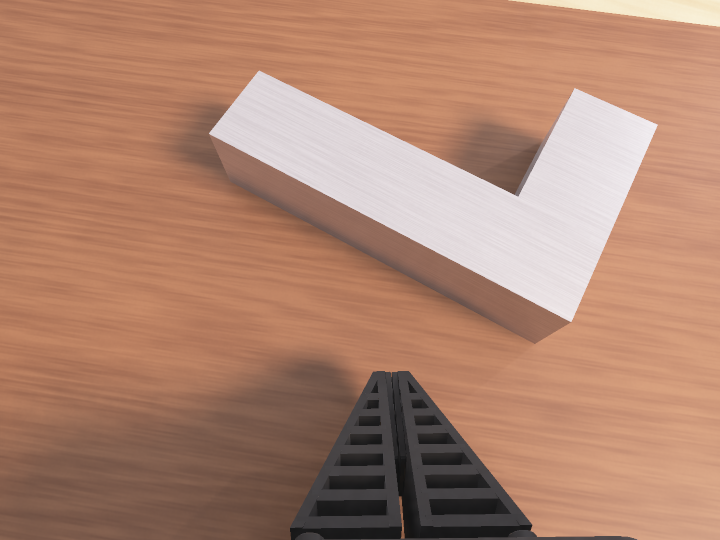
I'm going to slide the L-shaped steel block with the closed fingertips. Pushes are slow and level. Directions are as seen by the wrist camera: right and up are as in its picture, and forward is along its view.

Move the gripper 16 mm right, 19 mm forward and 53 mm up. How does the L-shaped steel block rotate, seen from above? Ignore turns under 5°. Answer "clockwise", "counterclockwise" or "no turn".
no turn

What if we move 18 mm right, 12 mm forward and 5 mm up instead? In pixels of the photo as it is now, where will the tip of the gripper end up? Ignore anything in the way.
(448, 361)

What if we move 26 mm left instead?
(295, 390)

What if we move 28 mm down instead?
(390, 495)

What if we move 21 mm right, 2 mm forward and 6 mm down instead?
(466, 411)
